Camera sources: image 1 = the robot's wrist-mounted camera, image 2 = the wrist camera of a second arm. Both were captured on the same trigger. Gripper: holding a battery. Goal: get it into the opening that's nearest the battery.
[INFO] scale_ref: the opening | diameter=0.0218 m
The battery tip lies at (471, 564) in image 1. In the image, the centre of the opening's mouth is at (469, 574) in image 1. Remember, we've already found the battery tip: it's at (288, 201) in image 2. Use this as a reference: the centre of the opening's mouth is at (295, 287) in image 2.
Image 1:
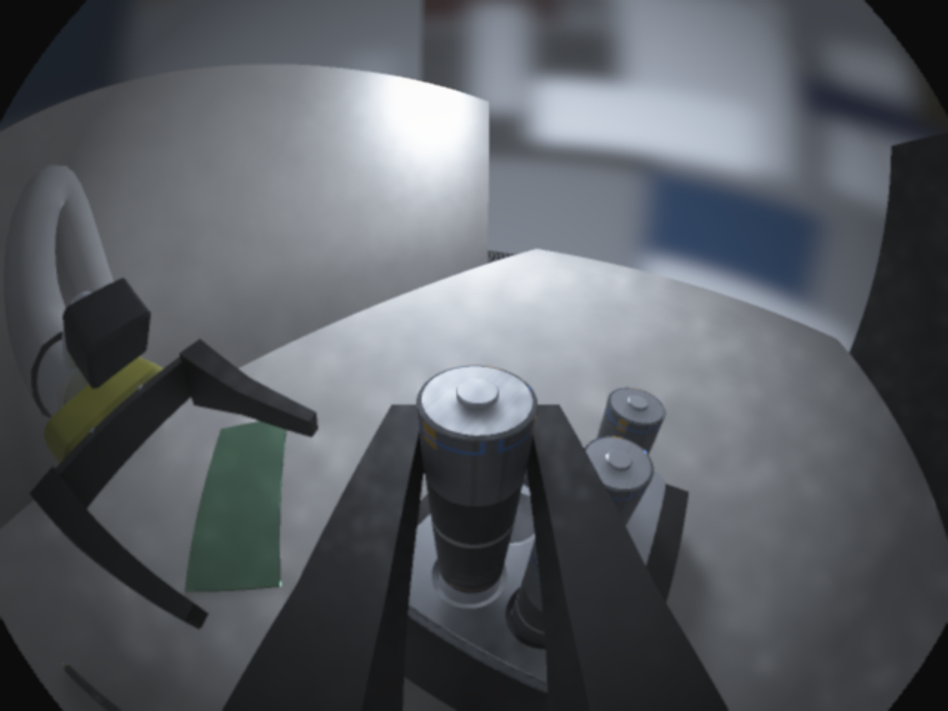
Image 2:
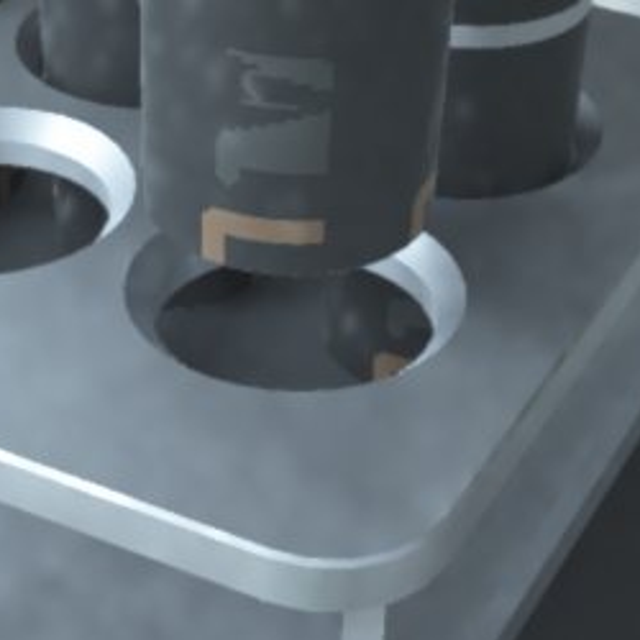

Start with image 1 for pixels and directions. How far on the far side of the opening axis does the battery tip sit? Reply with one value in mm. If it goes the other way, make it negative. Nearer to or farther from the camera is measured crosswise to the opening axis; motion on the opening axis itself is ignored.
+0.6
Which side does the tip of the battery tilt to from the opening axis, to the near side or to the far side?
far side
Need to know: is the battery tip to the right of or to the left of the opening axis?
right
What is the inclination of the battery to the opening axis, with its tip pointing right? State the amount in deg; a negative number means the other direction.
-1
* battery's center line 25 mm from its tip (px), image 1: (472, 528)
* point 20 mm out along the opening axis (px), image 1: (468, 548)
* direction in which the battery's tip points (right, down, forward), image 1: [-0.03, 0.84, 0.55]
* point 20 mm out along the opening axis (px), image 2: (300, 37)
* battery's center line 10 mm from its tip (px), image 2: (293, 72)
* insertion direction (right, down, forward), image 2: [-0.03, 0.71, 0.70]
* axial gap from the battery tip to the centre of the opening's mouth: 7.0 mm
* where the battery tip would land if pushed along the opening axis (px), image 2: (286, 282)
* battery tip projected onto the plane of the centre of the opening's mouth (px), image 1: (471, 572)
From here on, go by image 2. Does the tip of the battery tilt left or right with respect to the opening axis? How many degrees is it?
left, 1°
